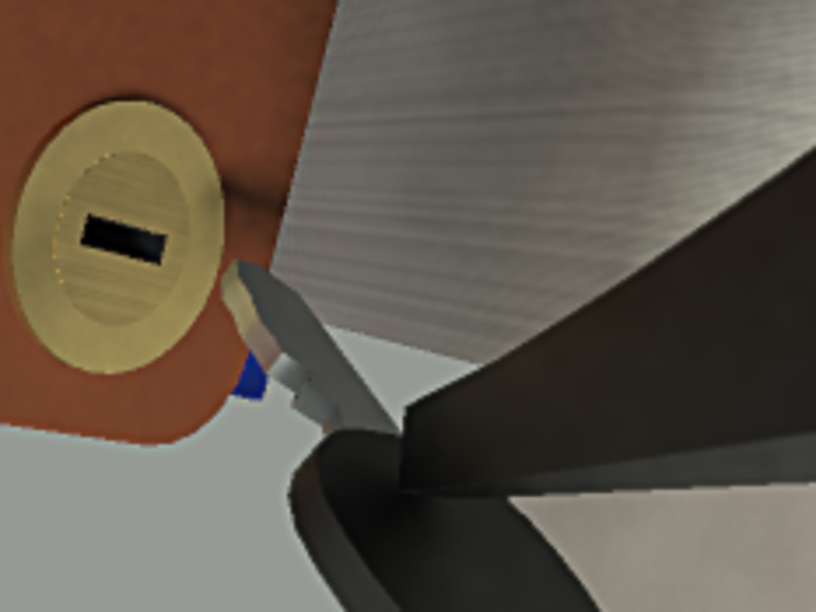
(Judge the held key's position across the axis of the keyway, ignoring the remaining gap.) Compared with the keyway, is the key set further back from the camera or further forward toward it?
Further back

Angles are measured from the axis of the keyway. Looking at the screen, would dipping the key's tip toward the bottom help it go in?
Yes
